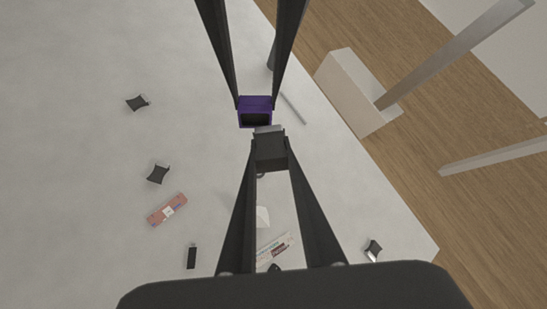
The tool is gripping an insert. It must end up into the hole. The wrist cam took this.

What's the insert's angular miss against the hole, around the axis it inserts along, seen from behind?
7.9 degrees counterclockwise
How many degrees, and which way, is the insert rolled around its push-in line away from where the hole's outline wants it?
7.9° counterclockwise.
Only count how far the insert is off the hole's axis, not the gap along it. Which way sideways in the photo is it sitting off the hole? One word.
right
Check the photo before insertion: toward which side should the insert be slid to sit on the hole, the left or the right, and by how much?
The left, 11.7 mm
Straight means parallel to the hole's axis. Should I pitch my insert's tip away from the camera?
No.
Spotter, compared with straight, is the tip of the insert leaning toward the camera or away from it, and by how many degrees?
Away from the camera, 12.3°
